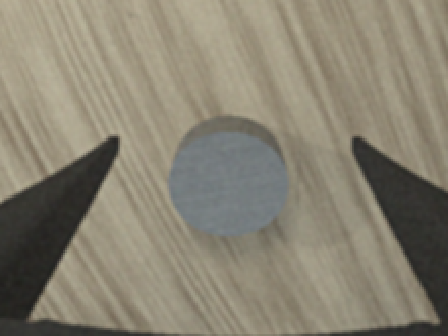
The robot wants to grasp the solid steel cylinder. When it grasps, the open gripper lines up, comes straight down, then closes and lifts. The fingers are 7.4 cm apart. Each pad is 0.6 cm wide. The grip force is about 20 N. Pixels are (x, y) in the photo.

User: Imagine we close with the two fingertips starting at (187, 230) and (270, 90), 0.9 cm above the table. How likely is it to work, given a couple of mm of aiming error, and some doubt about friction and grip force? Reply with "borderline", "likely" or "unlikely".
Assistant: likely
